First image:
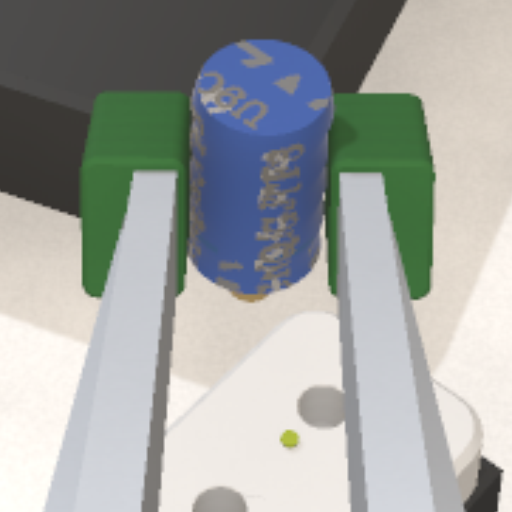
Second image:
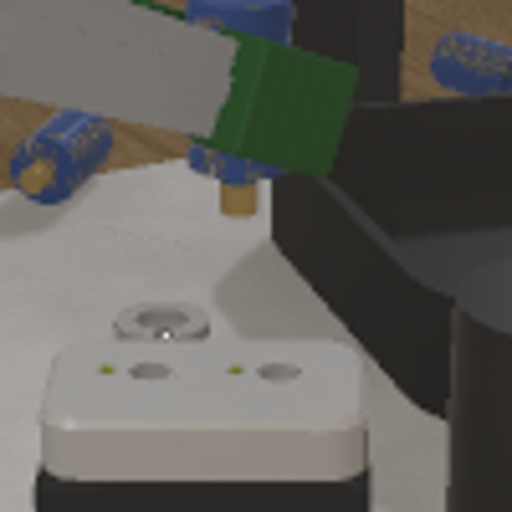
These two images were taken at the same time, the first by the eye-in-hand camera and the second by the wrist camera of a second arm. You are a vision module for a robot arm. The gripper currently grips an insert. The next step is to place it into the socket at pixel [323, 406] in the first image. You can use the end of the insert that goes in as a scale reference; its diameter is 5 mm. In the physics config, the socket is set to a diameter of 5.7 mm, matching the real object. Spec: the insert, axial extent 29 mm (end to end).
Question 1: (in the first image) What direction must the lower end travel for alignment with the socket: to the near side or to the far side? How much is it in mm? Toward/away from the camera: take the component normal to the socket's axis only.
0.3 mm to the far side

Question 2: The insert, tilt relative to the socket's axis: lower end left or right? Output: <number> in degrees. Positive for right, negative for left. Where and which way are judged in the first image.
-1.9

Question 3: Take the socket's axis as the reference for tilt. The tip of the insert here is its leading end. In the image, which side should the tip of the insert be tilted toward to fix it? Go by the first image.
Right
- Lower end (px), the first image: [250, 283]
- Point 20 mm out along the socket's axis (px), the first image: [330, 286]
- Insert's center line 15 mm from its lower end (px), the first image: [257, 185]
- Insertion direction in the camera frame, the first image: [-0.03, 0.80, 0.60]
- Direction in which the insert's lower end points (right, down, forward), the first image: [-0.06, 0.79, 0.61]
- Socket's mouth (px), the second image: [279, 371]
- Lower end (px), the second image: [238, 211]
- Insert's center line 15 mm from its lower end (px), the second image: [239, 101]
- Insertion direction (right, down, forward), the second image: [-0.04, 0.88, 0.46]
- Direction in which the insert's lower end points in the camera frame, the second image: [-0.05, 0.87, 0.49]
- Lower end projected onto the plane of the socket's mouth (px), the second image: [240, 352]
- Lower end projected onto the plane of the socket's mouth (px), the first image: [247, 405]
